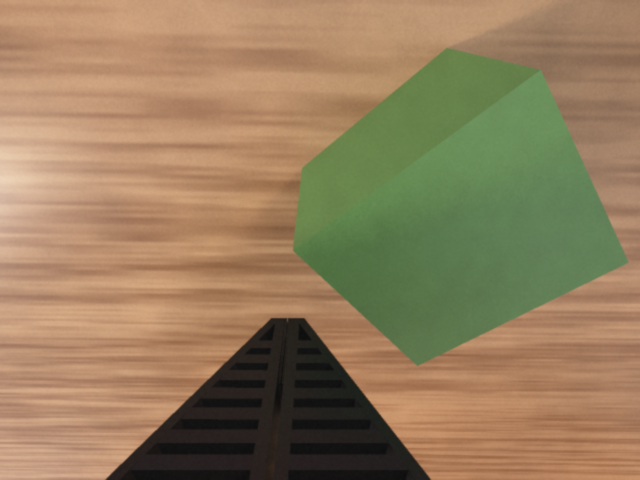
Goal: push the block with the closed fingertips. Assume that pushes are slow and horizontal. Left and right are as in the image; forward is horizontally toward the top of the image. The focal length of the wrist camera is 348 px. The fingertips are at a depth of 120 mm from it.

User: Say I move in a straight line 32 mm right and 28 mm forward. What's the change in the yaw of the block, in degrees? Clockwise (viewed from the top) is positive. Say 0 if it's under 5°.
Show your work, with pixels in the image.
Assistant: The push goes from (288, 333) to (389, 267).
In the image, it goes mostly right.
The center of mass is at (432, 205). Projected to the push's height, it's at (448, 232).
The push's line passes through the center of mass.
Pushing right, through the center of mass, slides it with almost no turn.
Answer: 0
